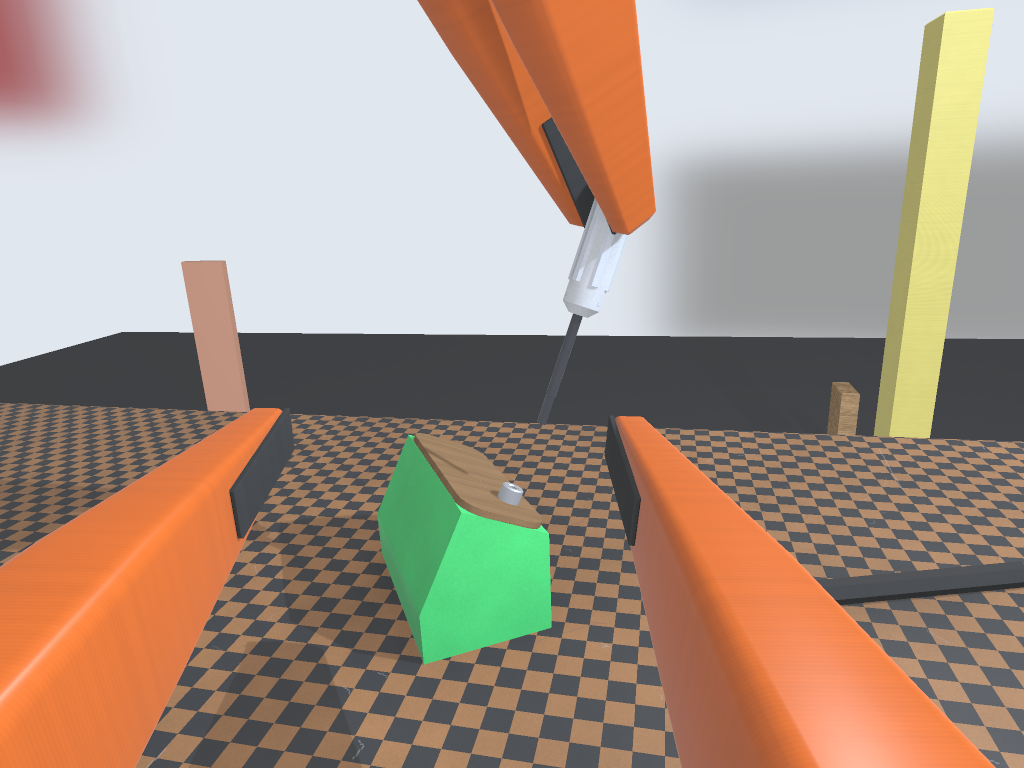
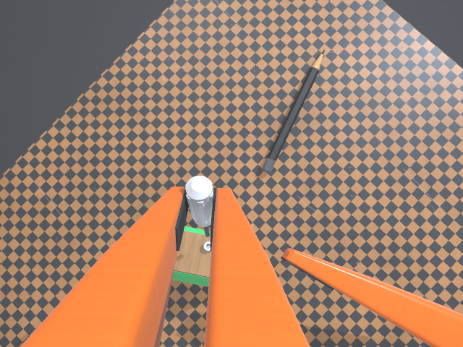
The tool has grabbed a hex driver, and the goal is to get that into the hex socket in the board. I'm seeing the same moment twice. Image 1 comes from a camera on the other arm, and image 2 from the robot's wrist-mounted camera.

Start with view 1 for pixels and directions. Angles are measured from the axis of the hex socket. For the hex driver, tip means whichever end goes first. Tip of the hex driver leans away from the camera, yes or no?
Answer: Yes
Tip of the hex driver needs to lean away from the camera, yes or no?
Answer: No
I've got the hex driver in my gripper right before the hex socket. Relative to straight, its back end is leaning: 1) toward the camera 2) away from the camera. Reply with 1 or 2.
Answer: 1
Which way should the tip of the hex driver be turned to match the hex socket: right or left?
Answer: Left
